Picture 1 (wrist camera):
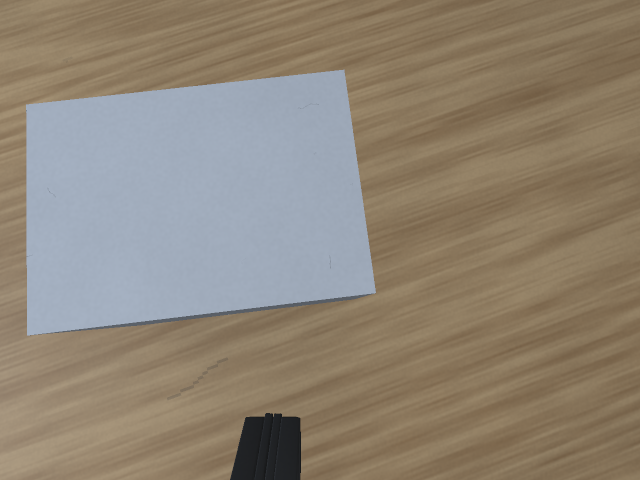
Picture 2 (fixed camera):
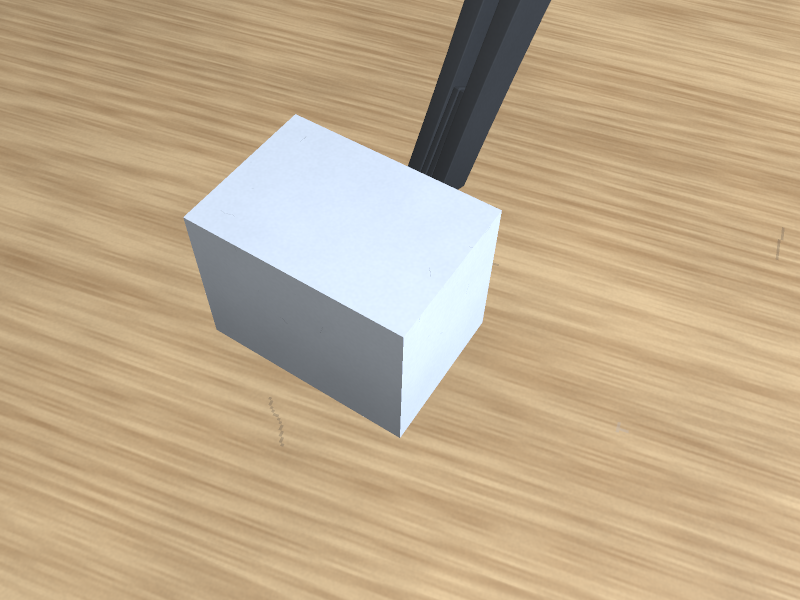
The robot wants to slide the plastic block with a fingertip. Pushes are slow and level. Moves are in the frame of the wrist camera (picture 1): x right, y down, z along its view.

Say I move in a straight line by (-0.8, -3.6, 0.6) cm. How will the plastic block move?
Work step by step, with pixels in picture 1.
The push goes from (274, 434) to (242, 274).
In picture 1, it goes mostly up.
The center of mass is at (223, 221). Projected to the push's height, it's at (235, 232).
The push's line passes through the center of mass.
Pushing up, through the center of mass, slides it with almost no turn.
Answer: It slides along with almost no turn.

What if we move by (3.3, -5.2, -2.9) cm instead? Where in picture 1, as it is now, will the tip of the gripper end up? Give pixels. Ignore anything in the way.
(463, 189)

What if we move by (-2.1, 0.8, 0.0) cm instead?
(182, 467)
